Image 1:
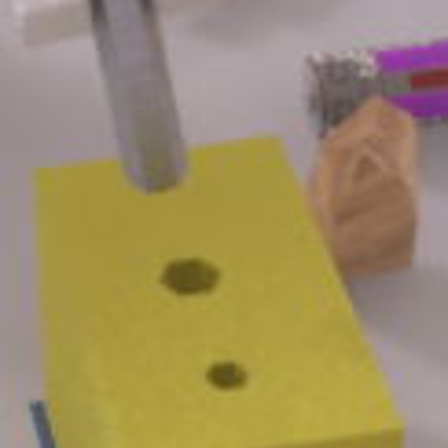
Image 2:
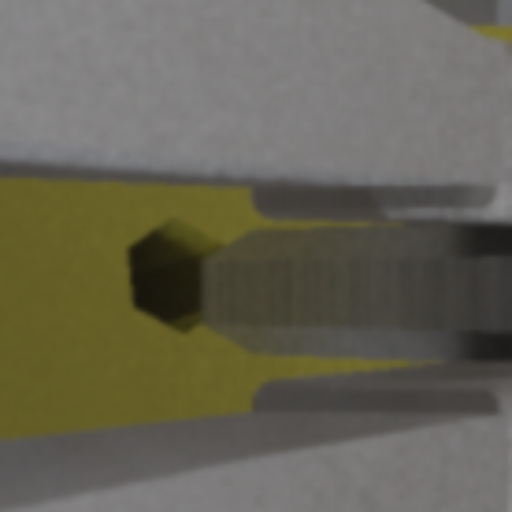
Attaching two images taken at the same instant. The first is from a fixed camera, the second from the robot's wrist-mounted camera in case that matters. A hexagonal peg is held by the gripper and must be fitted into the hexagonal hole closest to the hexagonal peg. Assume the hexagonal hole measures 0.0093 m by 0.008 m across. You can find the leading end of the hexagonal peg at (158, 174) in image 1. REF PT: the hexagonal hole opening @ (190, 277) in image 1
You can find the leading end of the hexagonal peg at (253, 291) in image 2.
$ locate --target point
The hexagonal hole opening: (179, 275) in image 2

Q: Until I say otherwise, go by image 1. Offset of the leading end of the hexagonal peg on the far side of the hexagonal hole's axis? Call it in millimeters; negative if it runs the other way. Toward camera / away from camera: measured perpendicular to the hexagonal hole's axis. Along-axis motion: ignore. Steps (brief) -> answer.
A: Image 1: leading end at (158, 174), hexagonal hole at (190, 277)
Image 2: leading end at (253, 291), hexagonal hole at (179, 275)
Let g be the gap along the axis, d the offset away from image 1's camera, and s the offset to the right in image 1
s ≈ -4.1 mm
In image 1 it looks 14.3 mm out along the axis: 0.78 g + 0.62 d = 14.3
In image 2 it looks 4.4 mm out along the axis: 0.44 g - 0.8 d + 0.41 s = 4.4
Solving: g = 17.0 mm, d = 1.7 mm
Answer: 1.7
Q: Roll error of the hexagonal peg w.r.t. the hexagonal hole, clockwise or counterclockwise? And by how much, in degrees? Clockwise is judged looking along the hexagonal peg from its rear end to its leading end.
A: Clockwise, 2°
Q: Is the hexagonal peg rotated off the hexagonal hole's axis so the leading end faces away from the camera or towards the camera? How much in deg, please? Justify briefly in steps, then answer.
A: If it were straight, the hexagonal peg would be seen about 53° from end-on
It's seen about 51° from end-on
Its rear end leans 53 - 51 = 2° towards the camera, so its leading end points away from the camera
Answer: Away, 2°
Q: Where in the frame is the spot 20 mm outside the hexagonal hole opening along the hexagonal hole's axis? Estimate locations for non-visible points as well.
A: (187, 163)
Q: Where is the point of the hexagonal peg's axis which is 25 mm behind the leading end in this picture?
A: (127, 34)
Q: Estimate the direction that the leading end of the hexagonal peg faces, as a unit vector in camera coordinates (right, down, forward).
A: [0.22, 0.81, 0.54]
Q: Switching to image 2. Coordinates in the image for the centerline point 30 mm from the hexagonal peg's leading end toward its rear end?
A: (479, 292)
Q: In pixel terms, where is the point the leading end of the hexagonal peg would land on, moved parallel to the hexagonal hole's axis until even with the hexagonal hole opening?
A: (153, 324)
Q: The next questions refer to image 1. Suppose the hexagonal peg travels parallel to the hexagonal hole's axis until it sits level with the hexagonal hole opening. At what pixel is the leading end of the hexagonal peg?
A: (160, 269)
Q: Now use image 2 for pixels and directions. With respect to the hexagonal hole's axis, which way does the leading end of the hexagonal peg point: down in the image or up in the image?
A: Up
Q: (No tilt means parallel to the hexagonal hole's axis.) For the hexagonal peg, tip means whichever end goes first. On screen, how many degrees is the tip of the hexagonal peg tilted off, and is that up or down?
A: 9°, up
